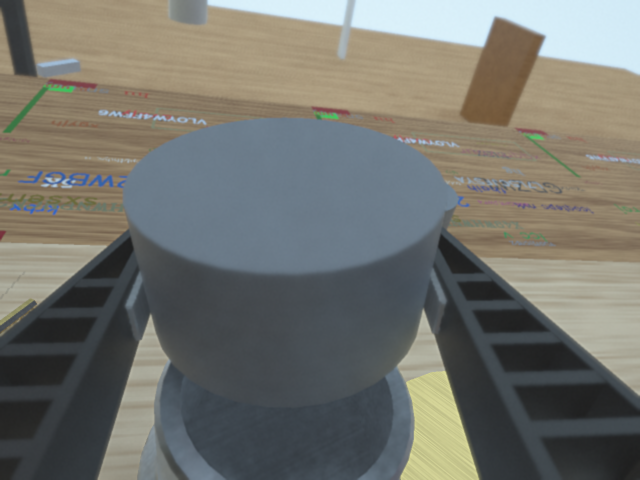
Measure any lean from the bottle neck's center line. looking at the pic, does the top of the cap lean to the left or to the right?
left

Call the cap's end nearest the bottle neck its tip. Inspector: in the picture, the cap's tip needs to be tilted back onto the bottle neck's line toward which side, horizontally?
Left

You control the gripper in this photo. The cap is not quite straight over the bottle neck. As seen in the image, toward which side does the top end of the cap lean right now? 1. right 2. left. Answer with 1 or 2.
2

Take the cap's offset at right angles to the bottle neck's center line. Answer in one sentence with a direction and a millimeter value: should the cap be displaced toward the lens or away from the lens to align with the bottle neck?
It should be displaced 13.1 mm toward the lens.

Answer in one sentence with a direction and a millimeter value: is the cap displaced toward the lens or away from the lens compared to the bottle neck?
It is displaced 13.1 mm away from the lens.

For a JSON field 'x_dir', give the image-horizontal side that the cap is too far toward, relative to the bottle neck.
left

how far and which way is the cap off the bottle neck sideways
3.3 mm left
